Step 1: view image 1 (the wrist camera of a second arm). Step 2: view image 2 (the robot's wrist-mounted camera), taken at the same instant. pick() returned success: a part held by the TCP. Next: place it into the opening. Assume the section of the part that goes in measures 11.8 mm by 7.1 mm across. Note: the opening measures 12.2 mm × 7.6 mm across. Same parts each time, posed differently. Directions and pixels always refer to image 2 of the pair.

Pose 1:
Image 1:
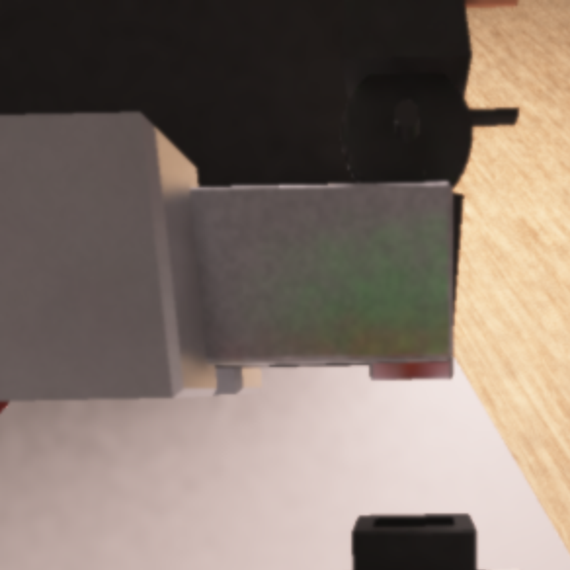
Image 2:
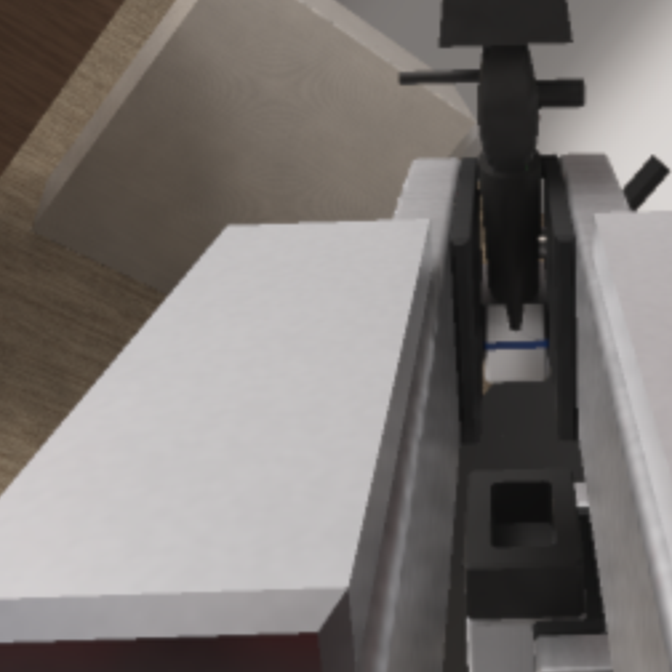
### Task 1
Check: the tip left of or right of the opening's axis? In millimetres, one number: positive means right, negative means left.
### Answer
0.0
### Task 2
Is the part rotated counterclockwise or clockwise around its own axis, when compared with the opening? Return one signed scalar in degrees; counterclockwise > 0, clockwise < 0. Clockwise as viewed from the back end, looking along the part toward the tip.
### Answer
0
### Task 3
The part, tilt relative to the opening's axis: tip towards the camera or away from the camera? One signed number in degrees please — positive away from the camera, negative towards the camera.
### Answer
0
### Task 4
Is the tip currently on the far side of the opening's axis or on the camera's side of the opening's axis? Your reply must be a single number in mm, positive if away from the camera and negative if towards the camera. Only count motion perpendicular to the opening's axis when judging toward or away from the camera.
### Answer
0.0
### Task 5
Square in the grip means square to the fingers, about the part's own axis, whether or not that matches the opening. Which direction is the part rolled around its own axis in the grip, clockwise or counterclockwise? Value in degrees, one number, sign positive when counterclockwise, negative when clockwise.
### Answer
0
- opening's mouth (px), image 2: (521, 512)

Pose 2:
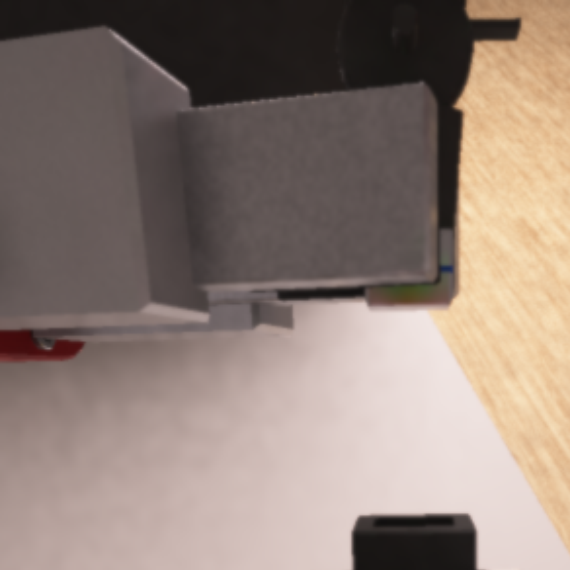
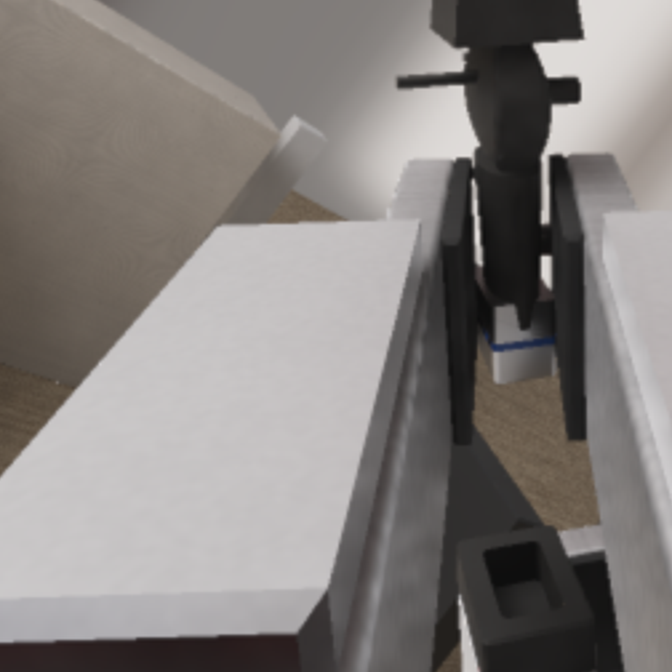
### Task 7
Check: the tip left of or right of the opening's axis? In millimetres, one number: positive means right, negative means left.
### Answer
0.0
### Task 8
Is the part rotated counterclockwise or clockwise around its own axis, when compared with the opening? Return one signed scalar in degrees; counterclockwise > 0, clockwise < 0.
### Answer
0
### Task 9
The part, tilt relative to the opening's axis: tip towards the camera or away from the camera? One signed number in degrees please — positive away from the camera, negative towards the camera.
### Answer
0
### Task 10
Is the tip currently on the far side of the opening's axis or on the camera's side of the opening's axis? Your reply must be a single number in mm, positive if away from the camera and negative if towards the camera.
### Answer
-0.2
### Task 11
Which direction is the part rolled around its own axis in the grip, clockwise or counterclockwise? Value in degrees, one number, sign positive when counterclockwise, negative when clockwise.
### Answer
+13
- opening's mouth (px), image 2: (521, 577)

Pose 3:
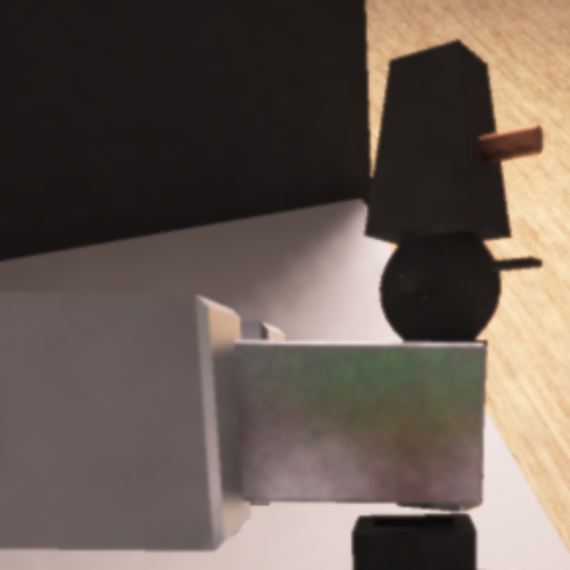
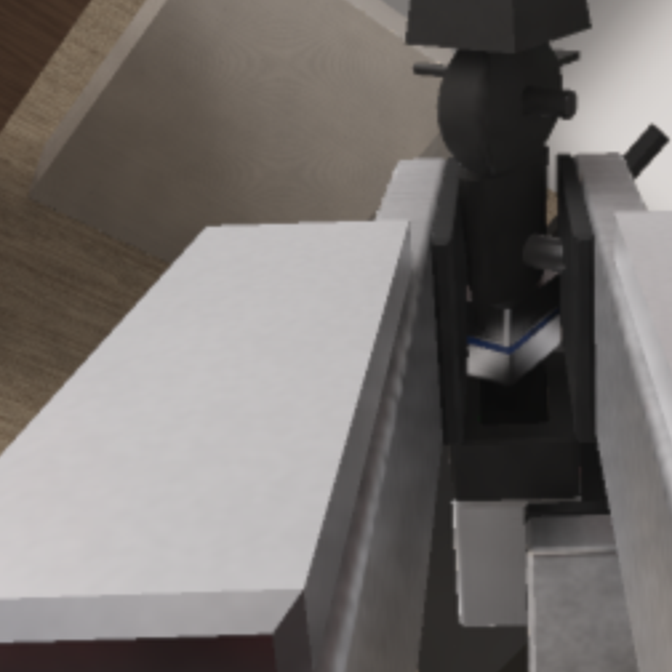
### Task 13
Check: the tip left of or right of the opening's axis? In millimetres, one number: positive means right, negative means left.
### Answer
-0.1
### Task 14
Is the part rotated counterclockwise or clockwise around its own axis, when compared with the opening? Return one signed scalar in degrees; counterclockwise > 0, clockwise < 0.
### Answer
-32
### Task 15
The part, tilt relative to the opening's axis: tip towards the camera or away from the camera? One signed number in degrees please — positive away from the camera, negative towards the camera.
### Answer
0
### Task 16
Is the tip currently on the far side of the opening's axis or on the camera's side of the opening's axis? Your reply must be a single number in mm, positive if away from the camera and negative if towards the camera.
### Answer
+3.8
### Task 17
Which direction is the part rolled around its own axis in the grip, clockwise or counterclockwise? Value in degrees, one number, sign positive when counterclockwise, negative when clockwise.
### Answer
-32
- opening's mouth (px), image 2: (513, 392)

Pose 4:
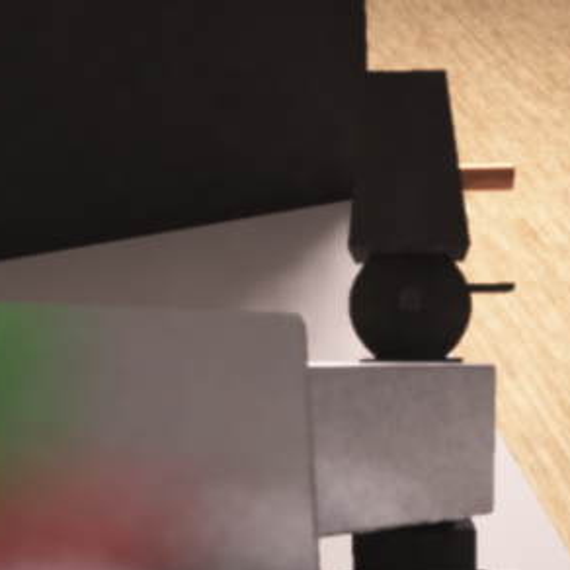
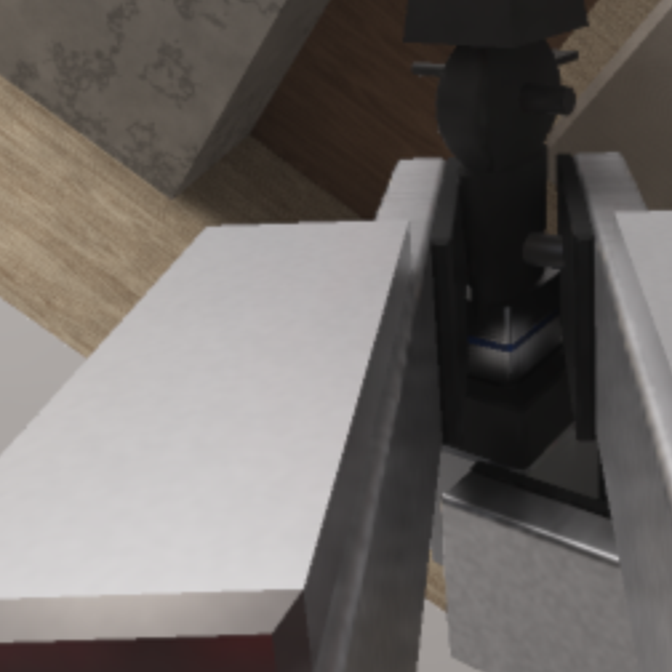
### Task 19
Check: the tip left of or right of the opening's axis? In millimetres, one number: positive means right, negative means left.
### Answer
0.0
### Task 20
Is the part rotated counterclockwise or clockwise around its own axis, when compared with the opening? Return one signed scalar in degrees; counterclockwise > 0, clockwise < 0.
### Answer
0
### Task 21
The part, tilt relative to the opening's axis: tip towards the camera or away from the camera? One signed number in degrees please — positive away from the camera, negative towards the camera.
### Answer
0
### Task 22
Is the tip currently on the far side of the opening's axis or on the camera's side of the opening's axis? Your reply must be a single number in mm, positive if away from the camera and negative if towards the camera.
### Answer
0.0
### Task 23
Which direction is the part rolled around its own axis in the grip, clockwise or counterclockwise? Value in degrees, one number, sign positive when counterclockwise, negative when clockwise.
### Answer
-32
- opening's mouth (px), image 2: (512, 358)

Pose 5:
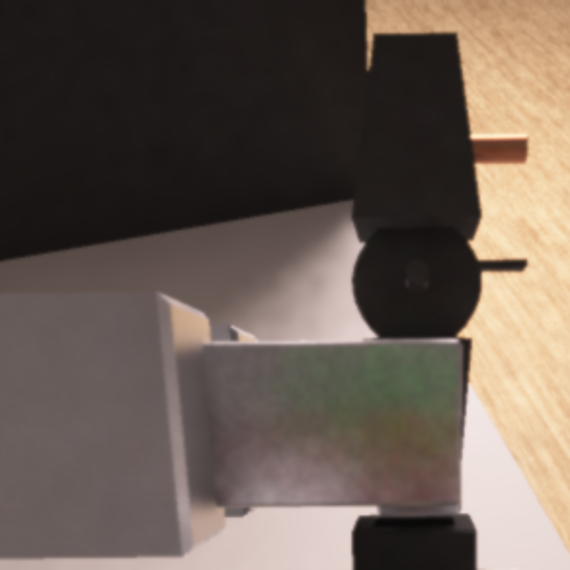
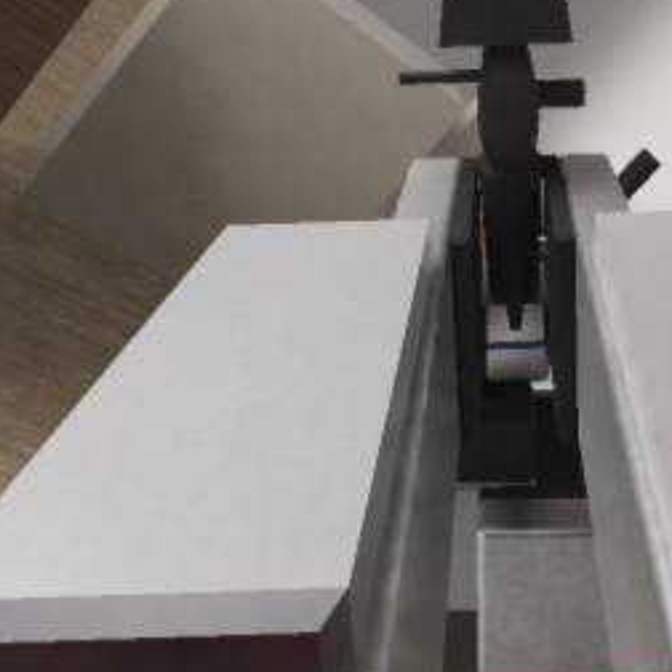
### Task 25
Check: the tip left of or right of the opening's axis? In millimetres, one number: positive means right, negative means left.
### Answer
+4.9
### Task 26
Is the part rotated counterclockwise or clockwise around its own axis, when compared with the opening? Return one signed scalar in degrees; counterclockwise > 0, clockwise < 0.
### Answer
0
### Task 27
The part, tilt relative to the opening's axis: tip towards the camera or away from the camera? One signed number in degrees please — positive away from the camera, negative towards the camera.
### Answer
0
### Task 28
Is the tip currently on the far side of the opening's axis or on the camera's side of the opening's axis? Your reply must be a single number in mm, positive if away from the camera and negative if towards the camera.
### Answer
+0.7
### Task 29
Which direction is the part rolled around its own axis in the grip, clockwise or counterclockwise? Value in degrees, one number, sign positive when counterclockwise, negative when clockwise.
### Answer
0
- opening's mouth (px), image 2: (472, 379)

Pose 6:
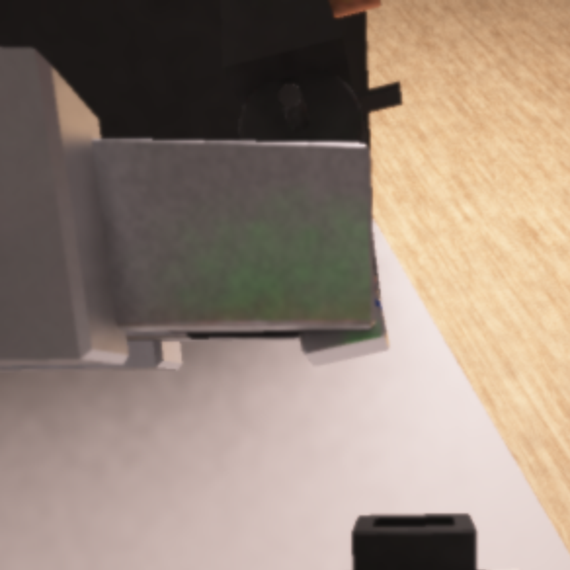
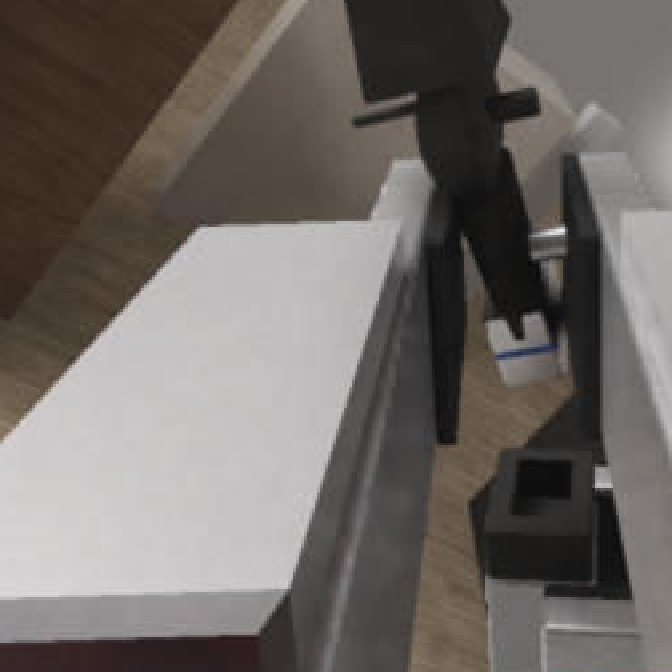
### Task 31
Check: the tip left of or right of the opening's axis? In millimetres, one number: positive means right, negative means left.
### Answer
+0.1
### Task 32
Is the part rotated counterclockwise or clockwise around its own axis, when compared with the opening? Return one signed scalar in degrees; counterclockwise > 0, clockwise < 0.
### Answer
-1
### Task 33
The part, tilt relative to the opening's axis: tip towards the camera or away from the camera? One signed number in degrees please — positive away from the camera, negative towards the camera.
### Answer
+10
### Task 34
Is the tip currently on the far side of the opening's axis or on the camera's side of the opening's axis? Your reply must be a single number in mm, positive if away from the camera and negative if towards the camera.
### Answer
-8.8
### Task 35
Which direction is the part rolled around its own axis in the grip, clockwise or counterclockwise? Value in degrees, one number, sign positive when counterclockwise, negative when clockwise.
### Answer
-7
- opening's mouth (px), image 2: (542, 486)
